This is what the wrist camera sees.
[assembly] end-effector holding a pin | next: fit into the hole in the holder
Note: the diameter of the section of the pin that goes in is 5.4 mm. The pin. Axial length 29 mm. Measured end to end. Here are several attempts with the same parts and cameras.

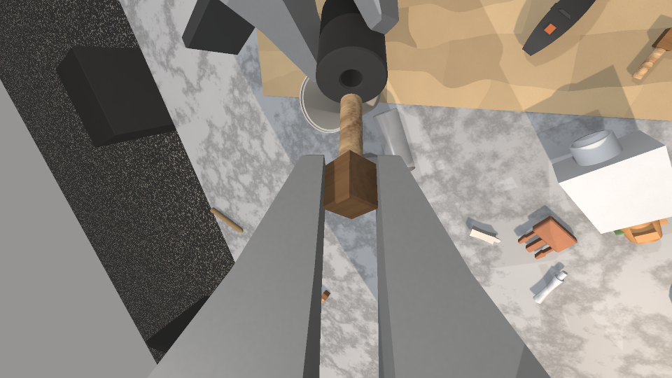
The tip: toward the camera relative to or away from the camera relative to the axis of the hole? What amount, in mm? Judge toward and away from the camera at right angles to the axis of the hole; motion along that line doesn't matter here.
0.0 mm
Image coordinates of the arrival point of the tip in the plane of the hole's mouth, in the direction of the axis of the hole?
(351, 79)

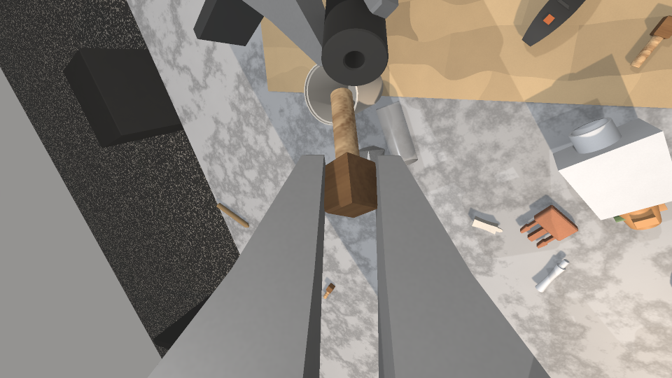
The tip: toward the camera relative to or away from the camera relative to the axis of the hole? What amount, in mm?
toward, 3.7 mm
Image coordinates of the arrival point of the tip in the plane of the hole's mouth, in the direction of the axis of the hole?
(342, 49)

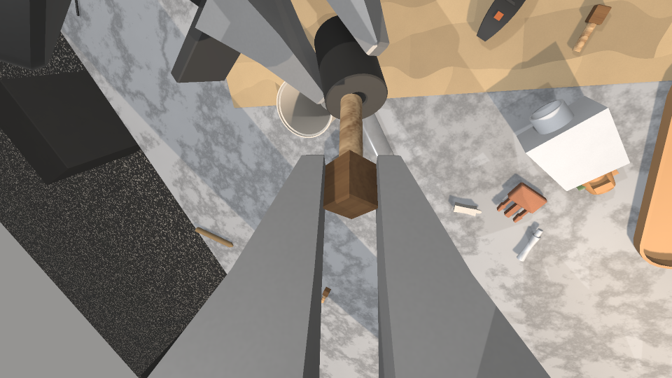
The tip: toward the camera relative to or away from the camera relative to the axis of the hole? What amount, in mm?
toward, 10.9 mm
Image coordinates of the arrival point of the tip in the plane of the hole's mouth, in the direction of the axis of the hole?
(344, 74)

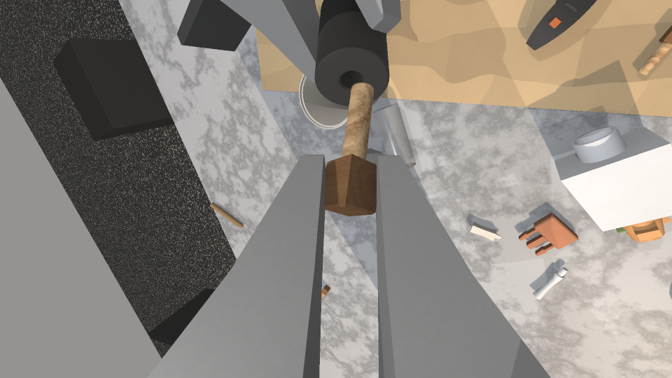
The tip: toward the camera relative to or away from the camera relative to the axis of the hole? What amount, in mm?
toward, 2.7 mm
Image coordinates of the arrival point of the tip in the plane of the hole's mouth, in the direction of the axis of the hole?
(362, 72)

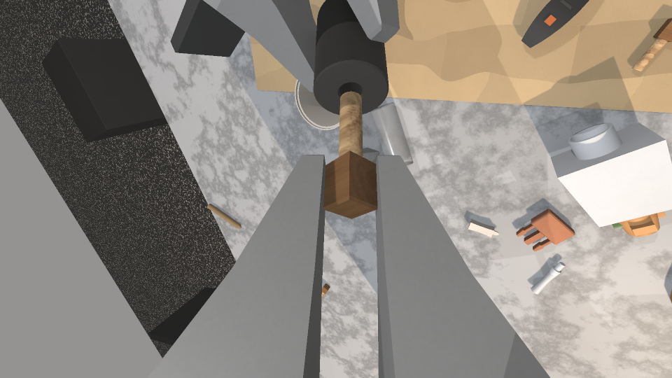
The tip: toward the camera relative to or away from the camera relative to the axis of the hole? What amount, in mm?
toward, 0.1 mm
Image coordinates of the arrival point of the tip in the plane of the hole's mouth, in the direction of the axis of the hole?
(350, 92)

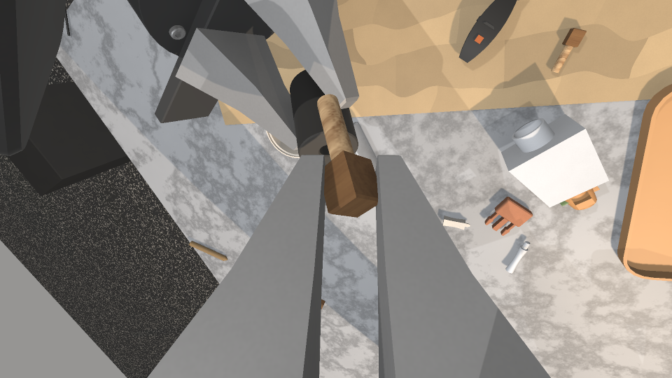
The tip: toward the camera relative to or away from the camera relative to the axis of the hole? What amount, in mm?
toward, 21.0 mm
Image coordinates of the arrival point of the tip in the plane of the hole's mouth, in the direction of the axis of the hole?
(327, 101)

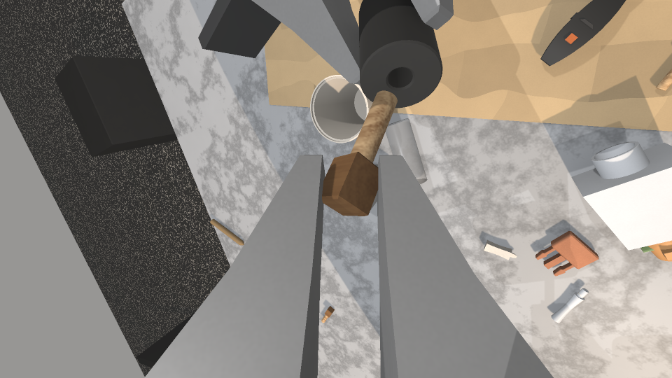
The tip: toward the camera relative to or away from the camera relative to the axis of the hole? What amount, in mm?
away, 3.1 mm
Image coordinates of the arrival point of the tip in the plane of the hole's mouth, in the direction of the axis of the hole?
(386, 92)

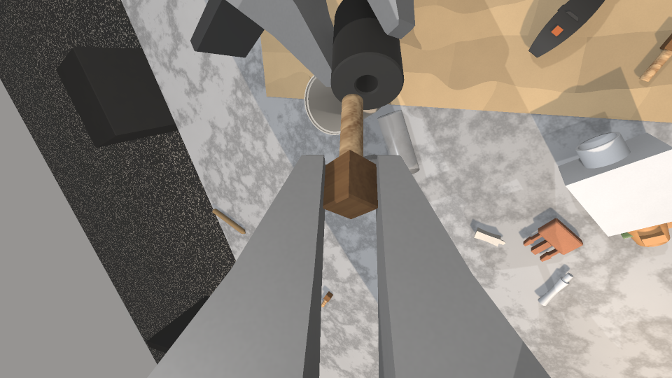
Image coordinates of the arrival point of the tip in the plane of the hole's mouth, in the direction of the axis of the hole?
(352, 85)
